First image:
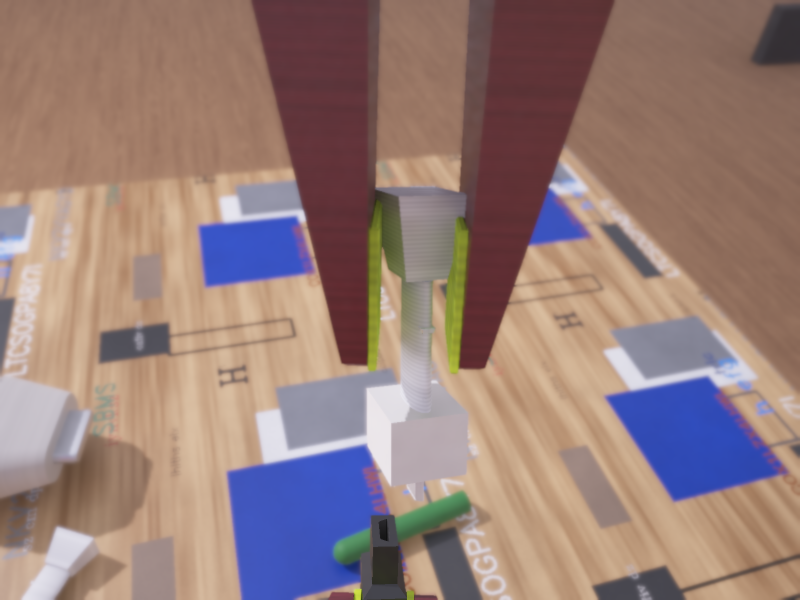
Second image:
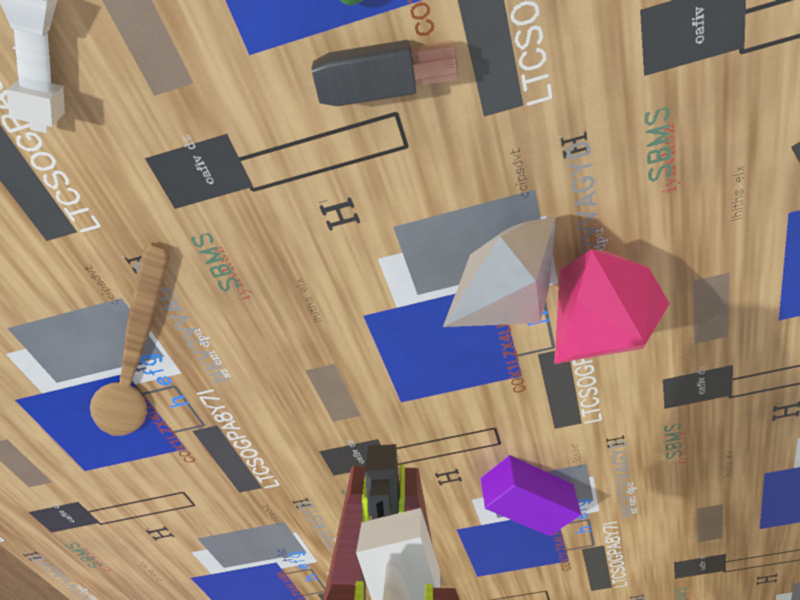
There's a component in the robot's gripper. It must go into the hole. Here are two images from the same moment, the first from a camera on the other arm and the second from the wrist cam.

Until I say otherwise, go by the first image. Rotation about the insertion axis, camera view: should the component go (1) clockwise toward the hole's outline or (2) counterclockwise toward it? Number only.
1

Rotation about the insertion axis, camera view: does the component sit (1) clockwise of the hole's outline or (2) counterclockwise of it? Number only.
2

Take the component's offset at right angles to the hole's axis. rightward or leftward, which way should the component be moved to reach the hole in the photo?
leftward

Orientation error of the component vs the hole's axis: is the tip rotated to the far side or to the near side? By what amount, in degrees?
1° to the near side

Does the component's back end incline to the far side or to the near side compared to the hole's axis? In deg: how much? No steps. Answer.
1° to the far side

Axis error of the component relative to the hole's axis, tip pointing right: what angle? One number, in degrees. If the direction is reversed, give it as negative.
2

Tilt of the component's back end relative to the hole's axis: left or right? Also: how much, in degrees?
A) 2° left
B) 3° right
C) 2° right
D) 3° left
A

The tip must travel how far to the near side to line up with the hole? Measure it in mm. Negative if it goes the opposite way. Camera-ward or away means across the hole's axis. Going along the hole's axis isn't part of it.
1
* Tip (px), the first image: (414, 493)
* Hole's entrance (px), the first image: (384, 530)
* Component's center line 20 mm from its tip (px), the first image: (415, 379)
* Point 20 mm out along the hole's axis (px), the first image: (387, 420)
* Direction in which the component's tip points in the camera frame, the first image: [0.00, 0.97, 0.25]
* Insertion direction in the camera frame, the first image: [-0.03, 0.96, 0.27]
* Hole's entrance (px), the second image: (380, 513)
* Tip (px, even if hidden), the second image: (402, 529)
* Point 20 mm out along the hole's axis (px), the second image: (376, 569)
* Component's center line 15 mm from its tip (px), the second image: (399, 572)
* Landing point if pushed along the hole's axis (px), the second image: (402, 512)
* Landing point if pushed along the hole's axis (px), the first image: (412, 529)
